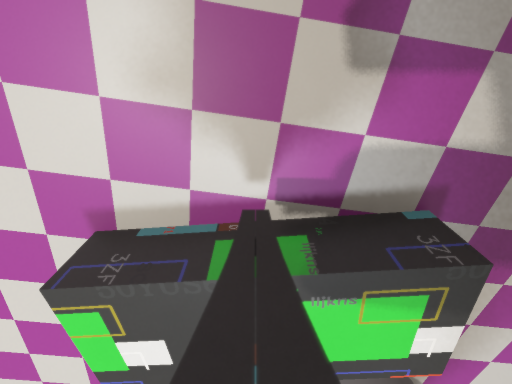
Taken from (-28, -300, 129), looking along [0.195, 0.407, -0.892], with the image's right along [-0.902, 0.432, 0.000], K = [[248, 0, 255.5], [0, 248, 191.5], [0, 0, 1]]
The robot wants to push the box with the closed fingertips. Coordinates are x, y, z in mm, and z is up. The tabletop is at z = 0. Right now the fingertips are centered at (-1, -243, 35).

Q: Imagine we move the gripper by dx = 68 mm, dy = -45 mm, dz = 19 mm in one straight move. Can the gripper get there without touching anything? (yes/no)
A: yes

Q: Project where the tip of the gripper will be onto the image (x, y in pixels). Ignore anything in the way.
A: (34, 227)

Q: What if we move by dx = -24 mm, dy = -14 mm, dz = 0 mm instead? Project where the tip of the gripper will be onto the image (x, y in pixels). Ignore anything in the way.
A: (294, 177)

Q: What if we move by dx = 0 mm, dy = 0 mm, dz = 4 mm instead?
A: (255, 228)

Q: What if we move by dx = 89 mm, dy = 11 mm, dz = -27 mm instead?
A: (136, 262)

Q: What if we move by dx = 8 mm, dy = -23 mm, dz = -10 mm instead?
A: (217, 180)

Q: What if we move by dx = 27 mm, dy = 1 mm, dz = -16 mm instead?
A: (210, 225)
